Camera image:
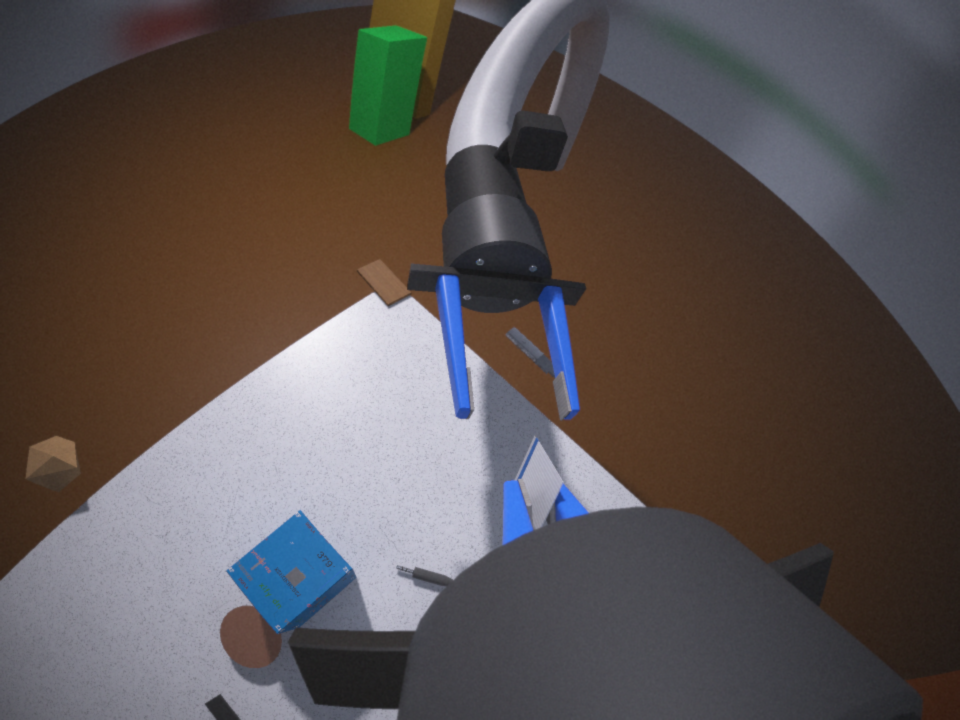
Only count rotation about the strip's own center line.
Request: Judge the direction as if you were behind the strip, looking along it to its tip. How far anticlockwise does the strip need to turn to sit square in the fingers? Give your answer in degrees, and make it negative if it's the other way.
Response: 27.9

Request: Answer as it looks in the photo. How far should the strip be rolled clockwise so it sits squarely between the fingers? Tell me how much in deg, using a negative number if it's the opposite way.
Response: -27.9

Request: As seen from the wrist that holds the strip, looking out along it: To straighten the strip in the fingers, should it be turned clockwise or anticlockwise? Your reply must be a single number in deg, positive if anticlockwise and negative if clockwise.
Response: 27.9

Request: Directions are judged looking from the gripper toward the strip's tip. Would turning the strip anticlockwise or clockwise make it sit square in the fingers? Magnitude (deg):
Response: anticlockwise, 27.9 deg
